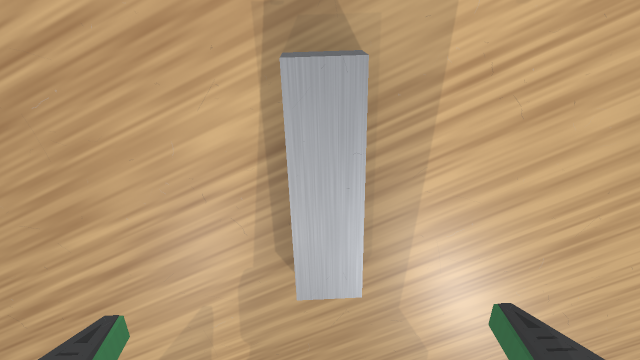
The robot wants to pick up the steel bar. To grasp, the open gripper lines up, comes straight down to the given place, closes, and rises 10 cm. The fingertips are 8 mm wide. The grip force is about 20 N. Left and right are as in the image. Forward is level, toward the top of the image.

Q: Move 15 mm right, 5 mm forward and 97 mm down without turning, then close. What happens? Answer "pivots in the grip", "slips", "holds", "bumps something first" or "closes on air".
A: holds

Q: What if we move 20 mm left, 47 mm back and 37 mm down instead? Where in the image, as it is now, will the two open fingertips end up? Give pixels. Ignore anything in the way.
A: [144, 340] and [382, 332]

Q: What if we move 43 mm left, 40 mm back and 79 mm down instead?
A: [127, 263] and [322, 258]
